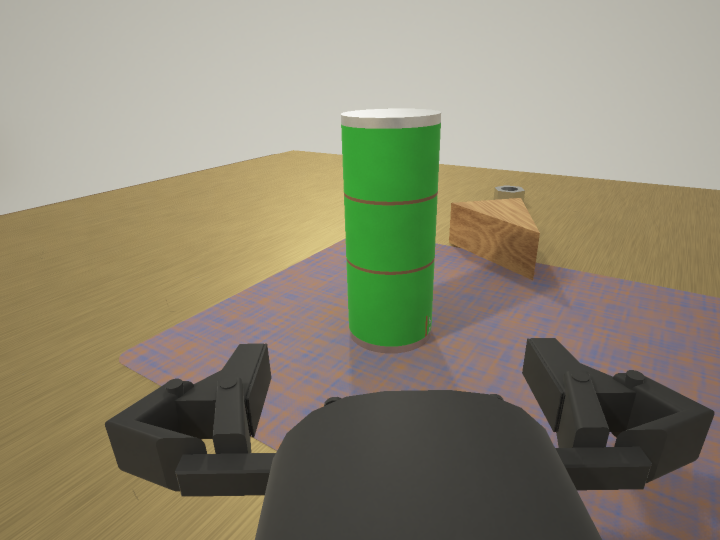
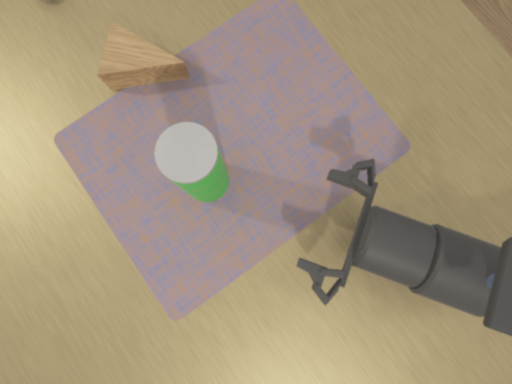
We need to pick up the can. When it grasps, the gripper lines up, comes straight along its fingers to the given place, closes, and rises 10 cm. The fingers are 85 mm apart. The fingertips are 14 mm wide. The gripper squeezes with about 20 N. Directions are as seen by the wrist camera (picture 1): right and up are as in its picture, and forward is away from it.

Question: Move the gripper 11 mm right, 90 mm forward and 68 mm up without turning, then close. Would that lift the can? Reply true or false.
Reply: false

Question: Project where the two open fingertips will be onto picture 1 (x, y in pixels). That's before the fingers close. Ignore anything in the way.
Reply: (324, 199) and (483, 195)
